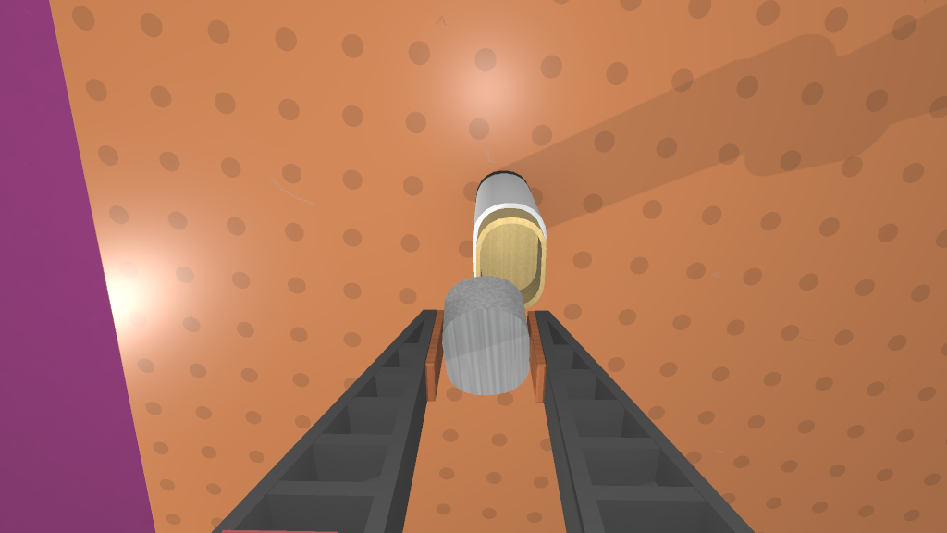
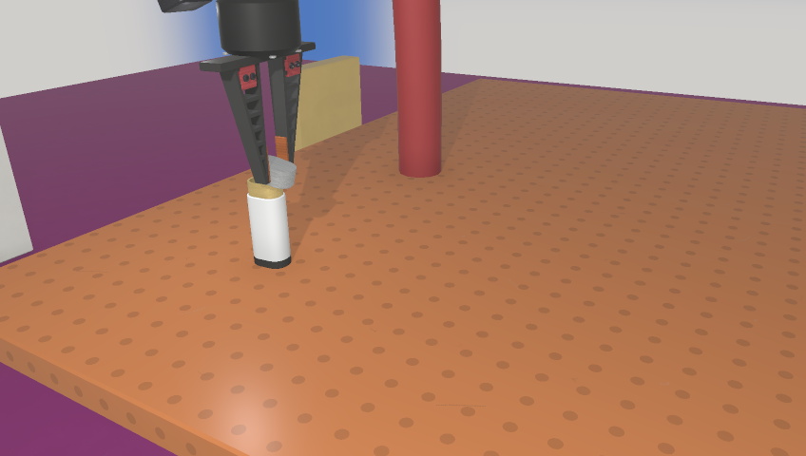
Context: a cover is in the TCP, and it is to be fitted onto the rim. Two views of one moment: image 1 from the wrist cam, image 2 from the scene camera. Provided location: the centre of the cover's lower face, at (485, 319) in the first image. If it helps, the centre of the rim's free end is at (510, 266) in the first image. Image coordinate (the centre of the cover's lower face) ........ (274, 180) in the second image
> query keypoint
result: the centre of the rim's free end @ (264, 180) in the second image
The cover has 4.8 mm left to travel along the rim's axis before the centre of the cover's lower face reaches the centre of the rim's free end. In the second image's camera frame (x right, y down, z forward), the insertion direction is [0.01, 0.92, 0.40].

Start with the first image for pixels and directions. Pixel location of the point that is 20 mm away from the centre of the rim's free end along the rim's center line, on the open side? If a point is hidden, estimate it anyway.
(514, 291)

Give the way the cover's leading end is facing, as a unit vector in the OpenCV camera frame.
[-0.02, -0.58, 0.82]

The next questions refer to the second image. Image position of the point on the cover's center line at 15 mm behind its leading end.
(276, 164)

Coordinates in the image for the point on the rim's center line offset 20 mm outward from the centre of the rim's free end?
(262, 158)

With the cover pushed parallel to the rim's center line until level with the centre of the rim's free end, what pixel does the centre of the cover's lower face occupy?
(274, 185)

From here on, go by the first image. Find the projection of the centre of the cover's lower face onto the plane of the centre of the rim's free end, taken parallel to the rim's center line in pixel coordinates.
(485, 313)

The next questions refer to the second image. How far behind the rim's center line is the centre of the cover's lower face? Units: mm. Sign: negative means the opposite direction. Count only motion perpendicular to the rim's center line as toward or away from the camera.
-16.2

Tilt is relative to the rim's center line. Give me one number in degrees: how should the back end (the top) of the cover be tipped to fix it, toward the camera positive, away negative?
-7.1°

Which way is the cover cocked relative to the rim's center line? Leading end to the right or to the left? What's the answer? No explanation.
left

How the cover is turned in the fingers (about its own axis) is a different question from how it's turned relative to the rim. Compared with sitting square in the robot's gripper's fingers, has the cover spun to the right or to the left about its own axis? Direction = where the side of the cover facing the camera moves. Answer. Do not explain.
right

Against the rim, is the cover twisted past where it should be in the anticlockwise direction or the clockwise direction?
anticlockwise

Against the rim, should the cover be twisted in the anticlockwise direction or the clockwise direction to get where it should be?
clockwise

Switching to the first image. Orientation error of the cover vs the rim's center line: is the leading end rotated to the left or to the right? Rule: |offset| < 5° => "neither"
neither
